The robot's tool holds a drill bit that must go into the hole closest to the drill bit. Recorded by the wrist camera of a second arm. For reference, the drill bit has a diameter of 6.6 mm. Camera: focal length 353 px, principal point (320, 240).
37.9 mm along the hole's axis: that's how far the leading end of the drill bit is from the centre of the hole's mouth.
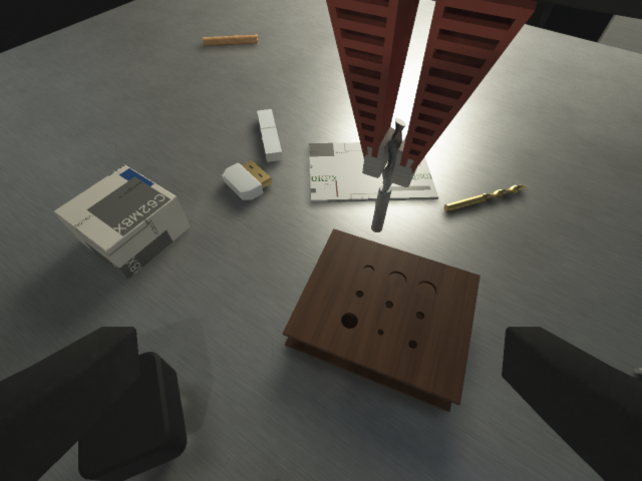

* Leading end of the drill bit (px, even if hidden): (376, 228)
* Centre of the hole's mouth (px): (368, 269)
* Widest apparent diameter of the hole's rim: 11 px
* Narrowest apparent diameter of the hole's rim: 9 px
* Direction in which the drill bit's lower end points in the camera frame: [-0.01, 0.59, 0.81]
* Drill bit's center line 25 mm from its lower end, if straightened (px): (383, 198)
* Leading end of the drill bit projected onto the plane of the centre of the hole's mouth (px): (368, 264)
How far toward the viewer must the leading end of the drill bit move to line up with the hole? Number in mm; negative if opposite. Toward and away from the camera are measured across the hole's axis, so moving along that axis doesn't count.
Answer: 4
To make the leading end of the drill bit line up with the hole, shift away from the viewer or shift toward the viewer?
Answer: Toward
